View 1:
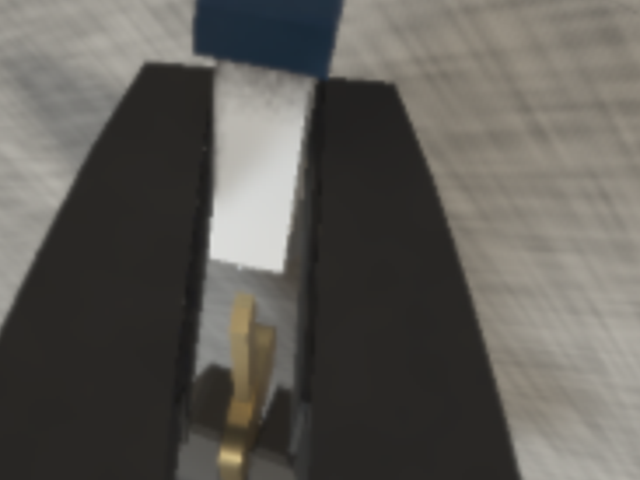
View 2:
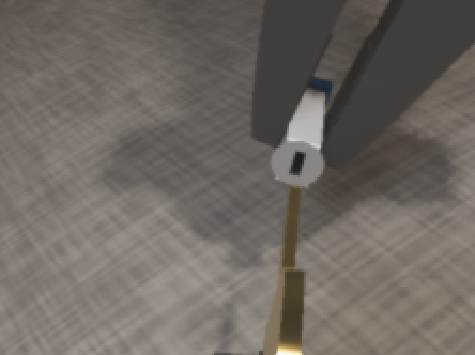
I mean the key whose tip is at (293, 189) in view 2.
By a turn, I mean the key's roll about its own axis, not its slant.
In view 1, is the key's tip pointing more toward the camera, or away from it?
toward
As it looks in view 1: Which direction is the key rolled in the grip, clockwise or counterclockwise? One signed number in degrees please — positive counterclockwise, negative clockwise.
7.0
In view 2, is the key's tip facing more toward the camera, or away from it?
away
